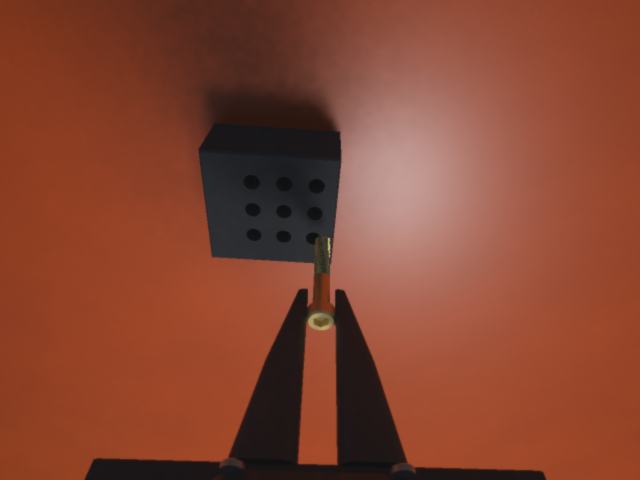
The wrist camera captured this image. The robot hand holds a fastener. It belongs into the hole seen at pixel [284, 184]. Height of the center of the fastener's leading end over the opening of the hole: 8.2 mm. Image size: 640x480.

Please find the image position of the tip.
(322, 241)
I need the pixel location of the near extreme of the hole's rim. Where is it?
(284, 177)
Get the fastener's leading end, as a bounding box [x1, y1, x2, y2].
[315, 235, 329, 246]
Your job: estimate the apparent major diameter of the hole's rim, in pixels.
17 px
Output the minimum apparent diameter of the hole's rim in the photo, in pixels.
14 px
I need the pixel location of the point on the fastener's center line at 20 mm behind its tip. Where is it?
(321, 275)
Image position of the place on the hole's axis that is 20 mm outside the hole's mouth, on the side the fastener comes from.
(278, 213)
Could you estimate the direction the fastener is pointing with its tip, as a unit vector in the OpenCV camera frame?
[0.02, -0.62, 0.79]
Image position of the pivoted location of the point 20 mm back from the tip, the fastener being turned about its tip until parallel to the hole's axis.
(321, 274)
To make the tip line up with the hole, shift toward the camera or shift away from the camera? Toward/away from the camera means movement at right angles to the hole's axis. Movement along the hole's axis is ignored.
toward
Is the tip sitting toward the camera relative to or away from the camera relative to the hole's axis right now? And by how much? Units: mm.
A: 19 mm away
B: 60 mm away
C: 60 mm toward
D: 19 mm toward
A
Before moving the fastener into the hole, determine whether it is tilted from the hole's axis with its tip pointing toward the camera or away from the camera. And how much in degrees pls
toward, 1°
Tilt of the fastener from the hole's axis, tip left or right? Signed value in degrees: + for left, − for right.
0
